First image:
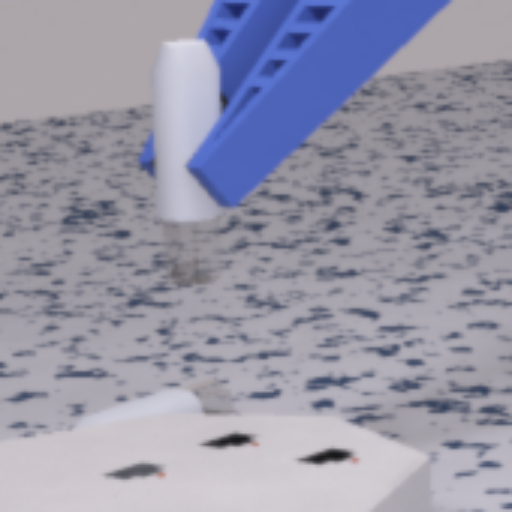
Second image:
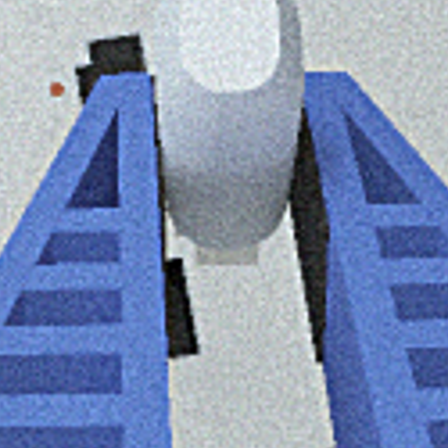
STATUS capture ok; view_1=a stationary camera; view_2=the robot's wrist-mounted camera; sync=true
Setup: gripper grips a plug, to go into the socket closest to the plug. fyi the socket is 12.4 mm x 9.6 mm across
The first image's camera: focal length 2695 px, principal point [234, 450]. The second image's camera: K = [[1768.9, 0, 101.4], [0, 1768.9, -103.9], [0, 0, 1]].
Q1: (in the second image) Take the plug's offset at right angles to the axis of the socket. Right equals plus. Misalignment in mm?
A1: 6.0 mm
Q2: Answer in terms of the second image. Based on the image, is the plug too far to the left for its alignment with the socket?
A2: No
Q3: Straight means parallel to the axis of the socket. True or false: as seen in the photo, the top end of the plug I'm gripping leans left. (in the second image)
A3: True
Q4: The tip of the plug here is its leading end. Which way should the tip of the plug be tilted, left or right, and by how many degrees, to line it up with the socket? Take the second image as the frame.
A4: Left, 2.4 degrees
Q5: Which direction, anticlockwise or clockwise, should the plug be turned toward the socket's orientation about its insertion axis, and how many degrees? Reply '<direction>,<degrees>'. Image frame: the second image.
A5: anticlockwise,8.6
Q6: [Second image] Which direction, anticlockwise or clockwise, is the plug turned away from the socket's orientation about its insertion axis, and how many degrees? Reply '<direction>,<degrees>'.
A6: clockwise,8.6
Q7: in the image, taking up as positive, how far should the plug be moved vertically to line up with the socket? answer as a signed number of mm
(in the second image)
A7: -2.1 mm
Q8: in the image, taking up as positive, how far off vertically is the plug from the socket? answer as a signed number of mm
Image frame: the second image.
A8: +2.1 mm
